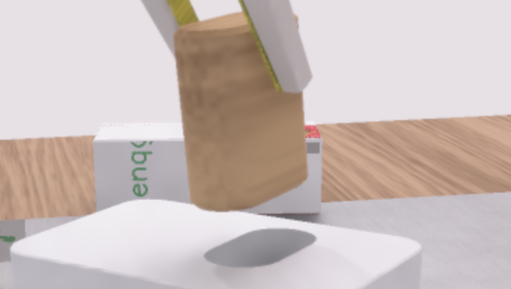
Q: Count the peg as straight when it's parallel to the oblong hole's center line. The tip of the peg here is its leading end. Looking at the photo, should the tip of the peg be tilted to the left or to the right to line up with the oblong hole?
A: To the left.
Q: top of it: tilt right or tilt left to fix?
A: right
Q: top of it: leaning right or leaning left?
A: left
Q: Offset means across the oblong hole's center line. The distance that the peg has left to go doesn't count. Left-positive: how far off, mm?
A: 2.3 mm
